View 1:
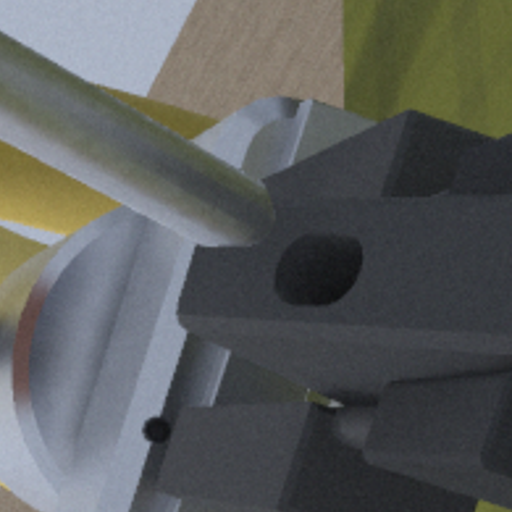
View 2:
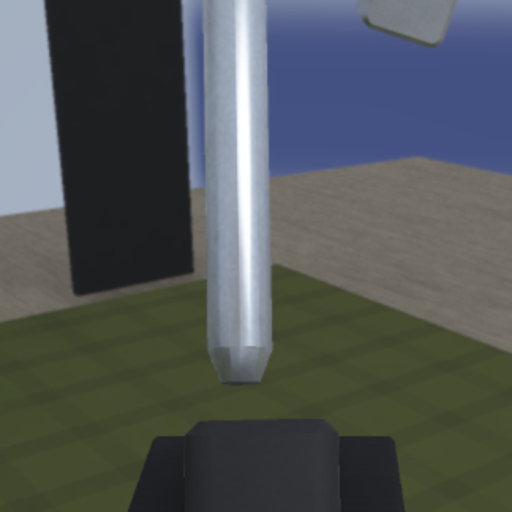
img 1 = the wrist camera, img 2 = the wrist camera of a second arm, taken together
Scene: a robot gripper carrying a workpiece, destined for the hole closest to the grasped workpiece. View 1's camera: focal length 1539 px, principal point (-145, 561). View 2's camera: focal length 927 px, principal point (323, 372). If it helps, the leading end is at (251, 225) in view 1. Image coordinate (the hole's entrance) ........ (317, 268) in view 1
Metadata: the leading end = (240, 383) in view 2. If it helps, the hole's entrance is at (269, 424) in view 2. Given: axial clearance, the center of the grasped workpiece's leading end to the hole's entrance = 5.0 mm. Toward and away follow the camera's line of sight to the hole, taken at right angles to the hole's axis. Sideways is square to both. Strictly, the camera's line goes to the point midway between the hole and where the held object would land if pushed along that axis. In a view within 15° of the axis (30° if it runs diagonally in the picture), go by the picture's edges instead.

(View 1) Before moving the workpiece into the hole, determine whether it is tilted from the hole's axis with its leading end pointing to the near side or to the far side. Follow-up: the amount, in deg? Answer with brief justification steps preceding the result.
If it were straight, the workpiece would be seen about 48° from end-on
It's seen about 48° from end-on
Its tail end leans 48 - 48 = 0°
Answer: 0°
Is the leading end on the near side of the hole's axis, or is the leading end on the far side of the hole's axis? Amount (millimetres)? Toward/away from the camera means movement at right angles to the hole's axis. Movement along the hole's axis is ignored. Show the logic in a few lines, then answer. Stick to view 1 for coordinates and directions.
View 1: leading end at (251, 225), hole at (317, 268)
View 2: leading end at (240, 383), hole at (269, 424)
Let g be the gap along the axis, d the offset away from view 1's camera, and s the offset downward in view 1
s ≈ -0.7 mm
In view 1 it looks 9.1 mm out along the axis: 0.71 g + 0.71 d = 9.1
In view 2 it looks 5.1 mm out along the axis: 1.0 g + 0.02 d + 0.01 s = 5.1
Solving: g = 4.9 mm, d = 7.9 mm
Answer: Far side, 7.9 mm
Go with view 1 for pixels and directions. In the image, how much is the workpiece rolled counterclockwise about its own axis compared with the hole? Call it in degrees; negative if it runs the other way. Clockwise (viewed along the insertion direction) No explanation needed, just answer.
+3
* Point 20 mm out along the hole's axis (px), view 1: (201, 205)
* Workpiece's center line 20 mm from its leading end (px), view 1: (133, 160)
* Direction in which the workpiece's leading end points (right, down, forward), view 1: [0.79, 0.24, 0.56]
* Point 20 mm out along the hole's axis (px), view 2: (266, 274)
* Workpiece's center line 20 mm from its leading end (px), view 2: (238, 224)
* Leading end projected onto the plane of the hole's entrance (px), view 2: (241, 423)
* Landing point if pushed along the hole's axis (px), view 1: (278, 240)
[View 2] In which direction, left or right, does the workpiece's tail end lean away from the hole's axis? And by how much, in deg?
0°
